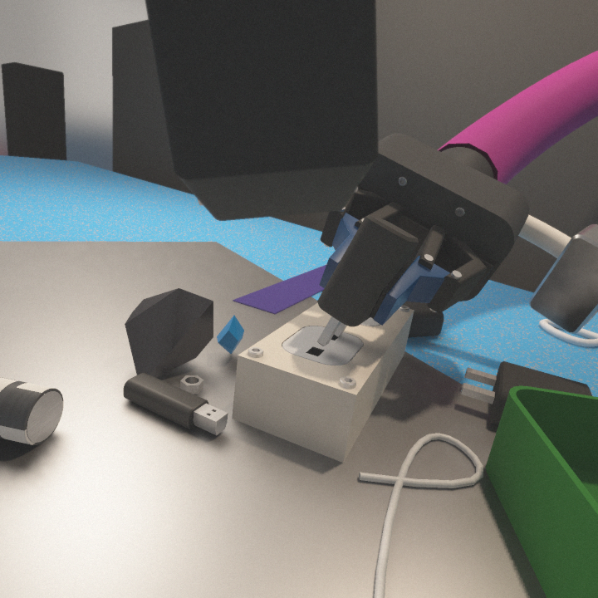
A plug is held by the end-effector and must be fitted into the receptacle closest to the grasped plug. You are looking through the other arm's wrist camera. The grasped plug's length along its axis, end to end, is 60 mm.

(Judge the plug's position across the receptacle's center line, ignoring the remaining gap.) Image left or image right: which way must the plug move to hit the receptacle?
Image left

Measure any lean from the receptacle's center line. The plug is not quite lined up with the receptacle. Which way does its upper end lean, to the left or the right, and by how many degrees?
To the right, 20°
